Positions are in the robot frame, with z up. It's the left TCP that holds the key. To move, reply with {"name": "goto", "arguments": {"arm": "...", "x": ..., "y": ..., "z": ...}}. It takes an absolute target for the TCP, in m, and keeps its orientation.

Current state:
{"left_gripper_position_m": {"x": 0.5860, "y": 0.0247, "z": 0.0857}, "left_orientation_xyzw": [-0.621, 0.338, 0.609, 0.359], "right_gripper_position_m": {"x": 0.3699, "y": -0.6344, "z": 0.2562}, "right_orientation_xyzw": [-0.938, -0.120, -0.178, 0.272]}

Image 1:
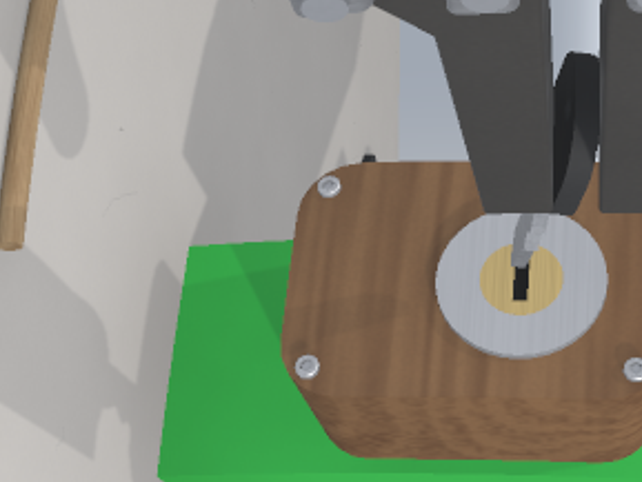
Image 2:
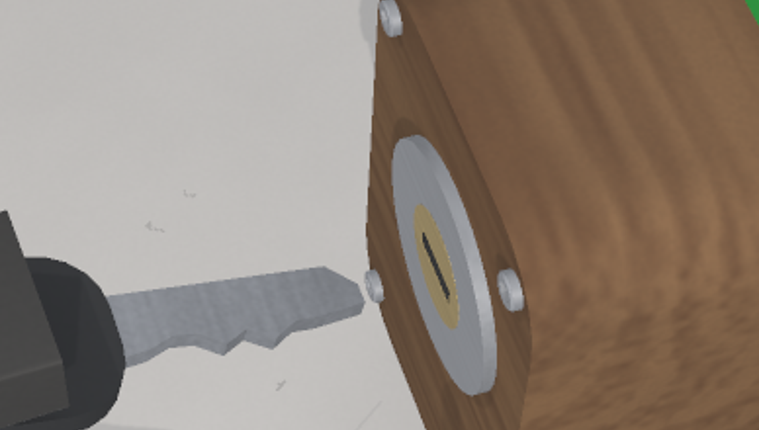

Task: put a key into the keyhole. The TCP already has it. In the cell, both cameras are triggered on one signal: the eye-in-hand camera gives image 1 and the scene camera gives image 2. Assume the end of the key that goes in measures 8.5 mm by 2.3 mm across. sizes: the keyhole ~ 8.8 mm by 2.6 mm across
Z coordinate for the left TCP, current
0.0857 m
